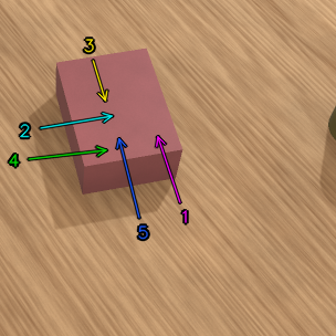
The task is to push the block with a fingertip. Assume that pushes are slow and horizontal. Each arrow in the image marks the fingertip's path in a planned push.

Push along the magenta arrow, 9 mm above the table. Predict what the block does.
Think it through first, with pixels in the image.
The push goes from (180, 202) to (157, 136).
In the image, it goes mostly up.
The center of mass is at (115, 119). Projected to the push's height, it's at (114, 125).
The push's line passes right of the center of mass.
Pushing up, right of the center of mass, turns it counterclockwise.
Answer: It slides, and turns counterclockwise by about 25° (seen from above).
